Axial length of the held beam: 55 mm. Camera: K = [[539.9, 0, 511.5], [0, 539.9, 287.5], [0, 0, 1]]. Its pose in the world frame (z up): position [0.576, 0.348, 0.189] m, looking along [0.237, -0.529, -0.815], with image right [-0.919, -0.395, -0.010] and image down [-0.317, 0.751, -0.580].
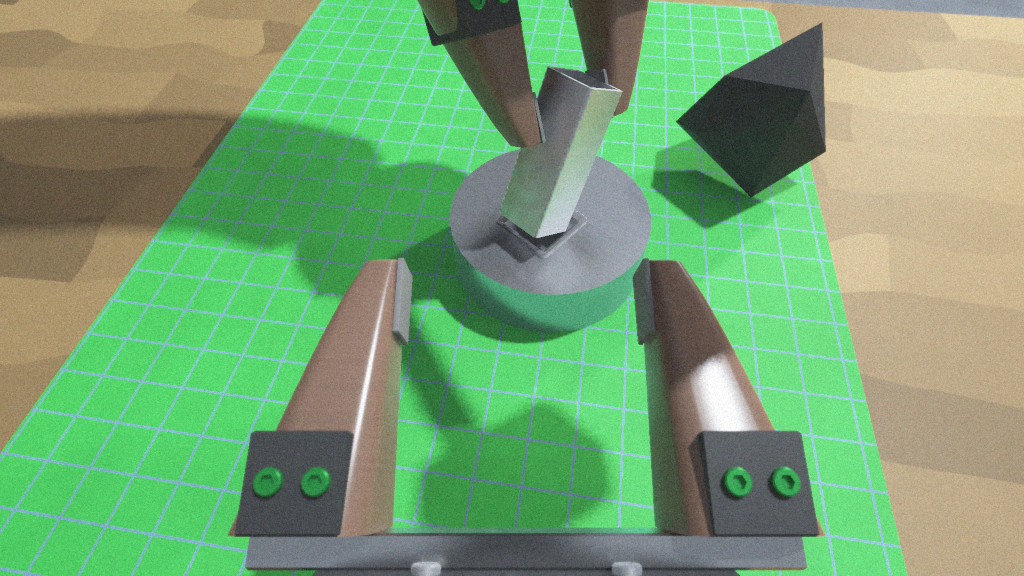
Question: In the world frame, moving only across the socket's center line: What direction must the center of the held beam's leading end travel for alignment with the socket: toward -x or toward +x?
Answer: -x
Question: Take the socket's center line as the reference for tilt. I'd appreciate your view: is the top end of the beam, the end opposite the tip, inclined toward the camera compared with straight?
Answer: No
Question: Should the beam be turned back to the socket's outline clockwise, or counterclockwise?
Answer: counterclockwise
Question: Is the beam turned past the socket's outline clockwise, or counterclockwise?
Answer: clockwise
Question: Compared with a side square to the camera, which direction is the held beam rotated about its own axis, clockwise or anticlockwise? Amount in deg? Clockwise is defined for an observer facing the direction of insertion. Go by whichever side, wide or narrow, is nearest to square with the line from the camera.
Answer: 33° clockwise
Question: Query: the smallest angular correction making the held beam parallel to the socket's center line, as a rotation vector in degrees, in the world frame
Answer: [-27, 9, 0]
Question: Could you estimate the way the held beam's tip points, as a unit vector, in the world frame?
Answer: [0.14, 0.45, -0.88]
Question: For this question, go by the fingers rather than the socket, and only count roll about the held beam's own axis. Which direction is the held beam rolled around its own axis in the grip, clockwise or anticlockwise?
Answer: anticlockwise
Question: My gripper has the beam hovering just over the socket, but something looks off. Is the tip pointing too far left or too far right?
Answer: Too far left.
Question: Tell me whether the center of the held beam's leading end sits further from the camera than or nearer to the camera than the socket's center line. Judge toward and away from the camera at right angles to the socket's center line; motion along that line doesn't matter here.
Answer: nearer
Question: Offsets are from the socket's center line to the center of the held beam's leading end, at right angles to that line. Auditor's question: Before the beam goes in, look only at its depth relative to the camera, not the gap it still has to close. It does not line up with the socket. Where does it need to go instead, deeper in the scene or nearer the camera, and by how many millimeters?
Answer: Deeper in the scene, 6 mm
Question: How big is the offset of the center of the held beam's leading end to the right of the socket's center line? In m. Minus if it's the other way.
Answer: -0.003
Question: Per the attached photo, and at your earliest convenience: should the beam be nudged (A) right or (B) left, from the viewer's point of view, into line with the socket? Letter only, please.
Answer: A
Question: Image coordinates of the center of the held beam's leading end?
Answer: x=532, y=221
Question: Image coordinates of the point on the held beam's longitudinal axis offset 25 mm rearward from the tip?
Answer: x=555, y=161
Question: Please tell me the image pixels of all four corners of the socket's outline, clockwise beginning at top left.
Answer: x=504, y=220, x=539, y=193, x=578, y=218, x=544, y=248
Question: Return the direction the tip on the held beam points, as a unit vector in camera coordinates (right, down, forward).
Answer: [-0.30, 0.80, 0.51]
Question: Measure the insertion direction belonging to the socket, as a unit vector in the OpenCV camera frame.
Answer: [0.01, 0.58, 0.81]
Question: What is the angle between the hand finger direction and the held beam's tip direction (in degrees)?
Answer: 32
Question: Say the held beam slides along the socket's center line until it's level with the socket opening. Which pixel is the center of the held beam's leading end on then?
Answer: x=532, y=230
